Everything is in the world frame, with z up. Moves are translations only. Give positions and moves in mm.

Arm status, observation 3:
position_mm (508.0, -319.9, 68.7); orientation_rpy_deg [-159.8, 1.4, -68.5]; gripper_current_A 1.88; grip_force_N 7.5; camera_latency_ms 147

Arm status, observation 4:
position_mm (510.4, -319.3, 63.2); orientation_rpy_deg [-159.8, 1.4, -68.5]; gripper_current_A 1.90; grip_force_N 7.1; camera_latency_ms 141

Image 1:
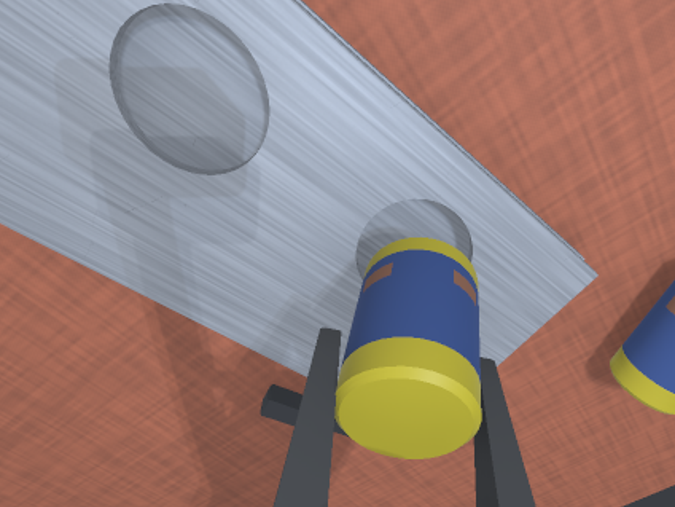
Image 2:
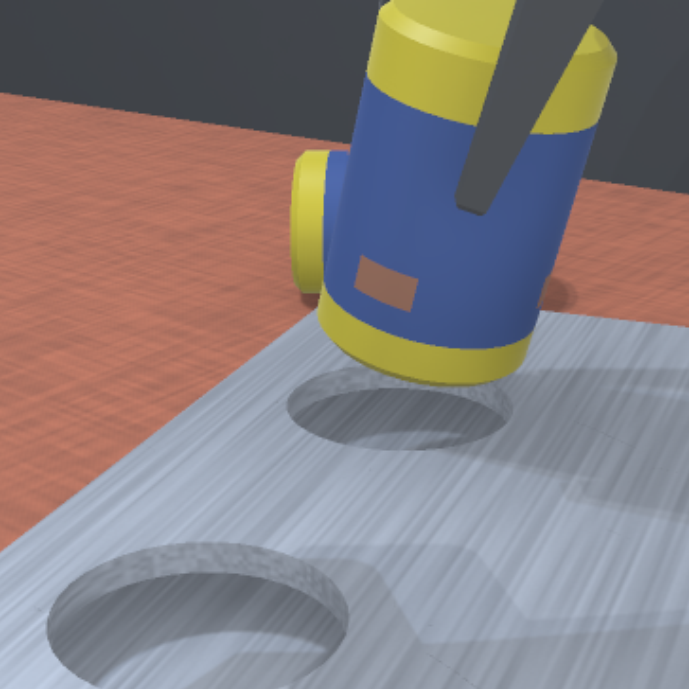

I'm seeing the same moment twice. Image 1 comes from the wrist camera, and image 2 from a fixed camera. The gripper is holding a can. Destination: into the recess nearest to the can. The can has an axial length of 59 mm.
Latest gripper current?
1.90 A

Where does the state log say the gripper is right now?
(510.4, -319.3, 63.2)

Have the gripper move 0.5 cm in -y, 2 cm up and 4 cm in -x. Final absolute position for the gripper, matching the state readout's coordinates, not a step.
(470.4, -324.3, 83.2)
